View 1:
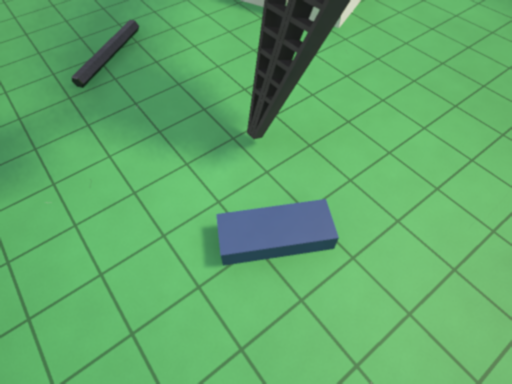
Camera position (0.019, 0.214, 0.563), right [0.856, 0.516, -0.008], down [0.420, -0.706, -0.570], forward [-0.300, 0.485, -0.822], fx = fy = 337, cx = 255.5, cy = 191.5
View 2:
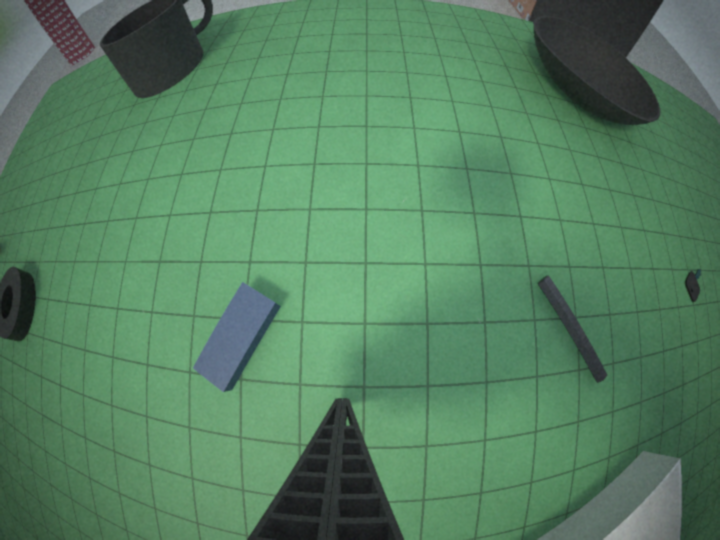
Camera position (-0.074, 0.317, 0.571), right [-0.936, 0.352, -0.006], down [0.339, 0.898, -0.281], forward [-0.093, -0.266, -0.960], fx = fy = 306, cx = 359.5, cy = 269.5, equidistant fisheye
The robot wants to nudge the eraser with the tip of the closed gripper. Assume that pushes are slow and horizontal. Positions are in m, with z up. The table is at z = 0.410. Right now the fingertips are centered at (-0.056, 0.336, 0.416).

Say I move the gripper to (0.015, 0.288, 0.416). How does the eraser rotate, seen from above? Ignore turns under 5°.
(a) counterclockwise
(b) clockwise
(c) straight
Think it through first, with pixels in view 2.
The push goes from (342, 404) to (193, 356).
In view 2, it goes mostly left.
The center of mass is at (236, 337).
The push's line passes below the center of mass.
Pushing left, below the center of mass, turns it clockwise.
Answer: b

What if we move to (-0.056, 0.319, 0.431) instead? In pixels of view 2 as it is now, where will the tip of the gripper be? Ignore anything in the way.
(327, 375)

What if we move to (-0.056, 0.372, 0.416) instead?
(368, 467)
